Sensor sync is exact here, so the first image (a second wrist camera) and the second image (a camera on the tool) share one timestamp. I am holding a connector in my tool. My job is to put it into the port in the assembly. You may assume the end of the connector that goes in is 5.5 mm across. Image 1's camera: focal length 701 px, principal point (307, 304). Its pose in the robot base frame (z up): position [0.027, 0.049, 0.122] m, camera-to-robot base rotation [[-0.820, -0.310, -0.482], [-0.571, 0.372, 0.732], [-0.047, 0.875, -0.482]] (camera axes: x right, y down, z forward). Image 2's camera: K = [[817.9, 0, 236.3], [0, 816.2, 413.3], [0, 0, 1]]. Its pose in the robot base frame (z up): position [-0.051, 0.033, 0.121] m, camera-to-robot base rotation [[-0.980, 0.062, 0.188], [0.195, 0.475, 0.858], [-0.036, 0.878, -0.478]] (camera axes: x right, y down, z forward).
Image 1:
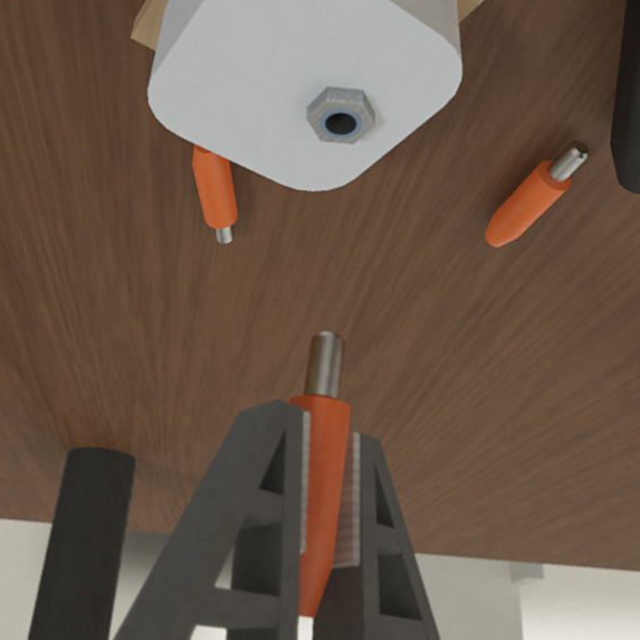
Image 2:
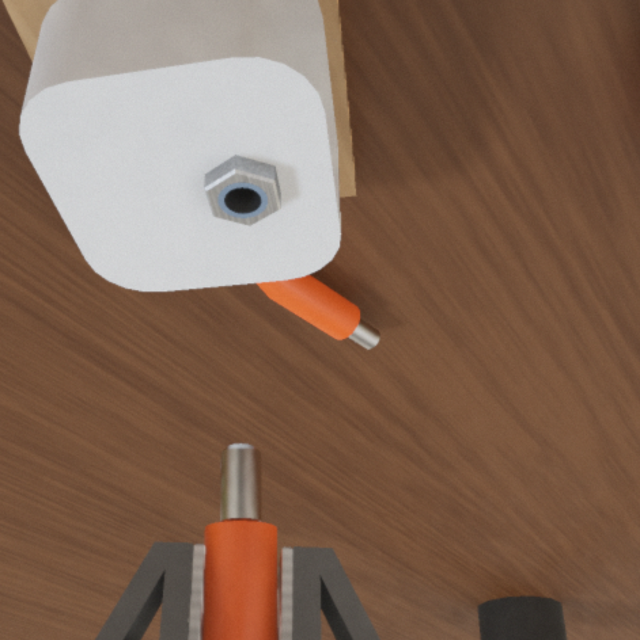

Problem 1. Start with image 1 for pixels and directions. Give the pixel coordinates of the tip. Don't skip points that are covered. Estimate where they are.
(329, 336)
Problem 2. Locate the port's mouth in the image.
(340, 123)
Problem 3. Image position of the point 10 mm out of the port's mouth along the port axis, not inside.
(339, 166)
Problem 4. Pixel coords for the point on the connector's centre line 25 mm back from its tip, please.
(307, 498)
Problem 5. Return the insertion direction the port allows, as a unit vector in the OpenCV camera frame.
[0.05, -0.88, 0.48]
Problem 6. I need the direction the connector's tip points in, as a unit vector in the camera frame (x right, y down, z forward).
[0.14, -0.92, 0.36]
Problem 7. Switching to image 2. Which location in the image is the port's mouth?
(242, 200)
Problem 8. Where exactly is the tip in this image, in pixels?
(240, 447)
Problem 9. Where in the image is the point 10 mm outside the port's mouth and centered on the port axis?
(240, 250)
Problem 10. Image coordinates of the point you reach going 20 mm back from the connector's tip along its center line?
(240, 598)
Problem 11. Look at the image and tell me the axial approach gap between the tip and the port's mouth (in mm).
42 mm
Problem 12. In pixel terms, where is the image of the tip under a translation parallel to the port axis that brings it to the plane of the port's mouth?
(249, 210)
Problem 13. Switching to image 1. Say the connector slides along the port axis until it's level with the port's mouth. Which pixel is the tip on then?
(336, 132)
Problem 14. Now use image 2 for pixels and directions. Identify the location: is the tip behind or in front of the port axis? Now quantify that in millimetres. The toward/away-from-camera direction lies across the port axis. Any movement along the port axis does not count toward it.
behind, 2 mm
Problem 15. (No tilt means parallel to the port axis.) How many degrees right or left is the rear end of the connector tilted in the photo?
2° right.
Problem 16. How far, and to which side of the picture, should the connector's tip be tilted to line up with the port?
2° to the right
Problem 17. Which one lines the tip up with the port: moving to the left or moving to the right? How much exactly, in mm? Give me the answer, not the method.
left, 1 mm
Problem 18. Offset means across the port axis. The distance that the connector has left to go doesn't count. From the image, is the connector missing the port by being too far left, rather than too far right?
No
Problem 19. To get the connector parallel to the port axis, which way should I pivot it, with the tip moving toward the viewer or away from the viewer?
away
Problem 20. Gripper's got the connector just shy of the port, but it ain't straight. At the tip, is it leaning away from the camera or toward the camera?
Toward
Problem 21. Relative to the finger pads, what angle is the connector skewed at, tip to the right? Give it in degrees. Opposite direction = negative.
-2
